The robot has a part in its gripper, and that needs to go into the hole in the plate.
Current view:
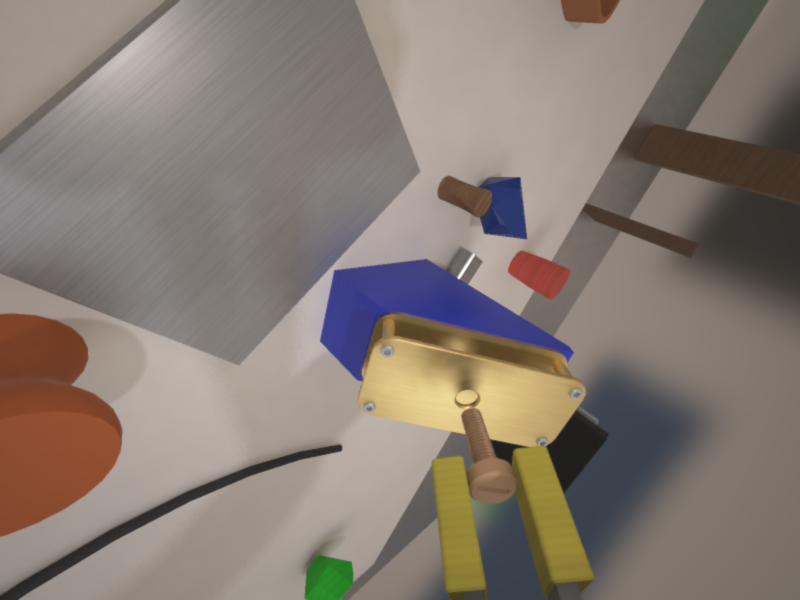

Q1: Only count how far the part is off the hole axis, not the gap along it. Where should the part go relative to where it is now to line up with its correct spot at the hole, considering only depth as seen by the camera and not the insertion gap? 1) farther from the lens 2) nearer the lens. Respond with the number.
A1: 2

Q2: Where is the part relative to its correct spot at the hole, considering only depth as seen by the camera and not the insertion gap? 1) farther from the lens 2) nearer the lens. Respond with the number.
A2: 1

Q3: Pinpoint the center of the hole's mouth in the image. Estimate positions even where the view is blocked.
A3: (467,399)

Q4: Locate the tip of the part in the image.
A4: (470,414)

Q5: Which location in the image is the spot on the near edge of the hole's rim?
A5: (465,391)

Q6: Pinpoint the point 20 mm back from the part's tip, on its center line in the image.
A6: (484,459)

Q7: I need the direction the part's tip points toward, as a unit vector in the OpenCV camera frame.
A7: [-0.04, -0.45, 0.89]

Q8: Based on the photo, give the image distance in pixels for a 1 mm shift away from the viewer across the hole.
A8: 1.8

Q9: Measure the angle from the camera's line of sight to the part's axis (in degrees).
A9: 47°

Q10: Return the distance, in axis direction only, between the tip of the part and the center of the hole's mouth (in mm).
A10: 6.9 mm

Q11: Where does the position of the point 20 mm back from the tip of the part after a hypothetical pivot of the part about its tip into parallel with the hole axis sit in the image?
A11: (481,460)

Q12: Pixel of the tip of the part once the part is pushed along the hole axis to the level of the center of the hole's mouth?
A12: (467,401)

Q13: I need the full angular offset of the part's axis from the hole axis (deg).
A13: 3°
